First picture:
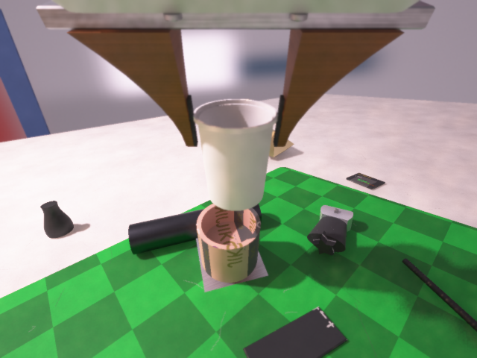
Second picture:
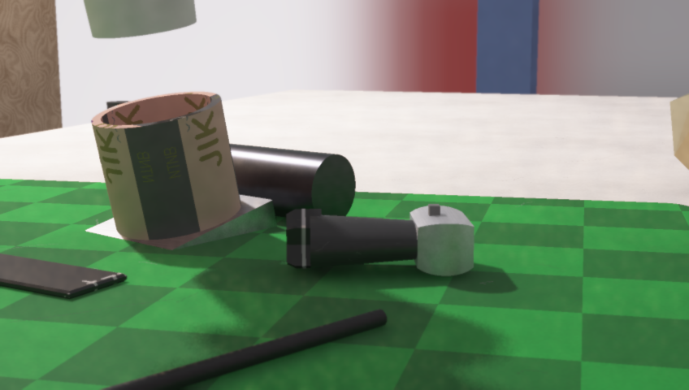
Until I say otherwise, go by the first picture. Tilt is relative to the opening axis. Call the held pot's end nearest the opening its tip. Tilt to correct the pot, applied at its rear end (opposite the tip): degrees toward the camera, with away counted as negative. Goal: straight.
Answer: 2°
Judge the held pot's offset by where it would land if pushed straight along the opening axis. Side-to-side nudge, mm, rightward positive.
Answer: -5 mm
